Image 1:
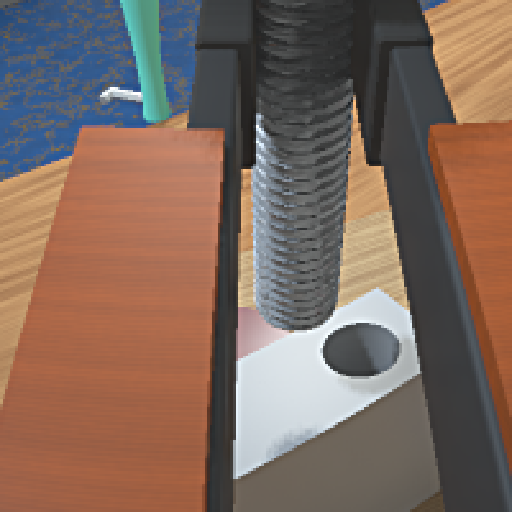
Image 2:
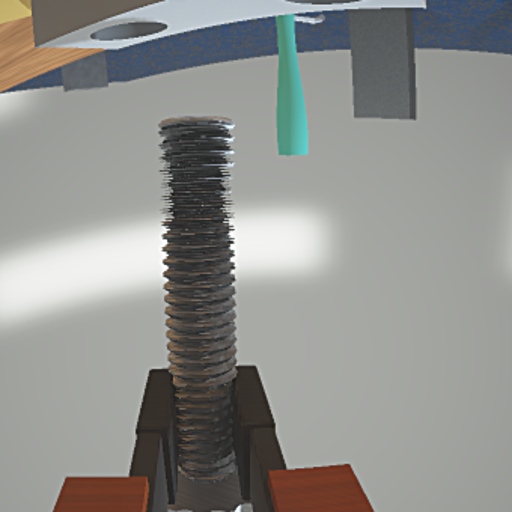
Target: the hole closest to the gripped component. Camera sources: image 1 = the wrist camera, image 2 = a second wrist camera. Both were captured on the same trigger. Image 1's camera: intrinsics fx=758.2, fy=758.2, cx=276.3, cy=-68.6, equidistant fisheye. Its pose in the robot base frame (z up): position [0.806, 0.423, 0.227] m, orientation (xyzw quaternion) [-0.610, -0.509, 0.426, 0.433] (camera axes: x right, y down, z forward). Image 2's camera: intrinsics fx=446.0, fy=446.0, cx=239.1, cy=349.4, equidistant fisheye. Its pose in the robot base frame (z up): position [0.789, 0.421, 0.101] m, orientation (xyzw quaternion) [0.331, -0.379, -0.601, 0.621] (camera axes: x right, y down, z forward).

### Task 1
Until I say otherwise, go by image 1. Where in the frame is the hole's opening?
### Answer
[361, 349]

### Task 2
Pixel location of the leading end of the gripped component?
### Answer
[296, 301]

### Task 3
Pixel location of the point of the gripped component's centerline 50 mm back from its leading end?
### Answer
[300, 143]

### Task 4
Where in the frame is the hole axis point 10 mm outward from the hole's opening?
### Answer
[360, 324]

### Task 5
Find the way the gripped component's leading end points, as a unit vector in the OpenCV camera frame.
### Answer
[0.00, 0.91, 0.41]

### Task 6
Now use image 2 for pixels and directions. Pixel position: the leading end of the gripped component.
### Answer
[196, 121]

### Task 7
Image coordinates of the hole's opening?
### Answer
[128, 31]

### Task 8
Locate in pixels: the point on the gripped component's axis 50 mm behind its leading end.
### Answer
[200, 308]

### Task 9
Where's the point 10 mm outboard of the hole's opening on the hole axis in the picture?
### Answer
[132, 65]

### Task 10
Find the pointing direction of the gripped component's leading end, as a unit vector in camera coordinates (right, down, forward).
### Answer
[-0.01, -0.94, -0.35]

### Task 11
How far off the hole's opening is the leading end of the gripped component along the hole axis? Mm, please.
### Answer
28.3 mm

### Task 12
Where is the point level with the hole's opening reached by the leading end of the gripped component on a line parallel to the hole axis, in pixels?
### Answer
[186, 17]

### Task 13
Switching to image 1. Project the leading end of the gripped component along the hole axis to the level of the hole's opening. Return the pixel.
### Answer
[303, 377]

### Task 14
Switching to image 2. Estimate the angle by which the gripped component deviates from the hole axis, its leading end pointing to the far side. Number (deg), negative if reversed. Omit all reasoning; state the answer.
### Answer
8.5

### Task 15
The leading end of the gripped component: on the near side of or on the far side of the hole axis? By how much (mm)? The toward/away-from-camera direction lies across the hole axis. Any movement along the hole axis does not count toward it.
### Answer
near side, 9.4 mm

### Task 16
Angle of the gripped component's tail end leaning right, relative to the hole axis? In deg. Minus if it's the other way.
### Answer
-5.1

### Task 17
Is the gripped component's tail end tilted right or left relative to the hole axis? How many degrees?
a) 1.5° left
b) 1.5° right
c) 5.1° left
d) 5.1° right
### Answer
c

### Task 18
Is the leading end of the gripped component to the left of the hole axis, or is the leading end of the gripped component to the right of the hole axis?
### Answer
right

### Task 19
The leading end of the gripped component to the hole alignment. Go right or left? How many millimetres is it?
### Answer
left, 15.2 mm

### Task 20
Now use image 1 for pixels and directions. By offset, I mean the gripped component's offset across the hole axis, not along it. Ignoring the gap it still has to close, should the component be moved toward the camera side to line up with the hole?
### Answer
No
